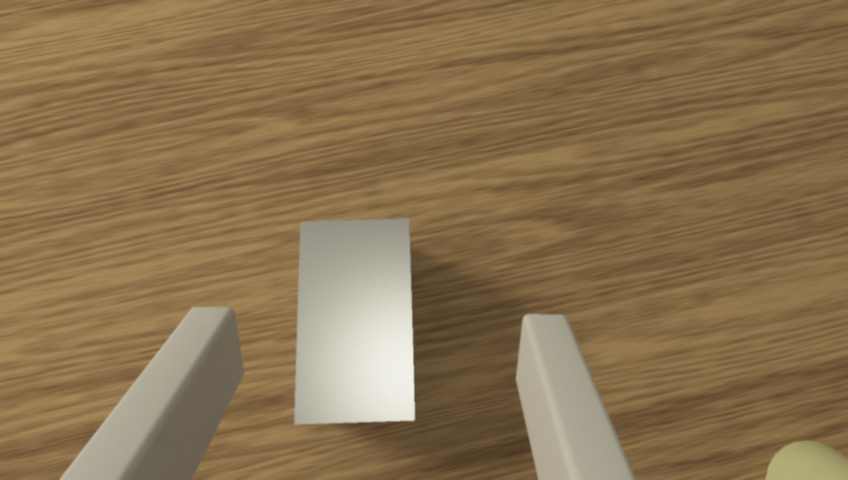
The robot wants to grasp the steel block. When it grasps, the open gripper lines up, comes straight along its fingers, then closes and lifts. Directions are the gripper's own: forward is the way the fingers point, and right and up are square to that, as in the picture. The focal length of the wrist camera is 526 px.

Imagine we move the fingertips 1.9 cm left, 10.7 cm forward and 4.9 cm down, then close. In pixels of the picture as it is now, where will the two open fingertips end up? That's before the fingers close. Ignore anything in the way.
[289, 290] and [430, 293]

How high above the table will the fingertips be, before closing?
1.1 cm

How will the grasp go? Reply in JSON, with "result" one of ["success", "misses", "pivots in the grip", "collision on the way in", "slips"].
{"result": "success"}

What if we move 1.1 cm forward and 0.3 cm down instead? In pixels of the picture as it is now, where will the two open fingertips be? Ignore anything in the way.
[257, 326] and [510, 332]

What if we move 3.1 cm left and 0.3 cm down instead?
[109, 349] and [383, 355]

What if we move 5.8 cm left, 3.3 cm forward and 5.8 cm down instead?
[122, 422] and [313, 426]

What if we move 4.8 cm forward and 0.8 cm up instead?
[288, 227] and [497, 231]

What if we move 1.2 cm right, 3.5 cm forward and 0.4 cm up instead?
[322, 257] and [544, 262]

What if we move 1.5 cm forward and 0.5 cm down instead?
[262, 322] and [508, 327]

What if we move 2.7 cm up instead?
[225, 232] and [530, 239]
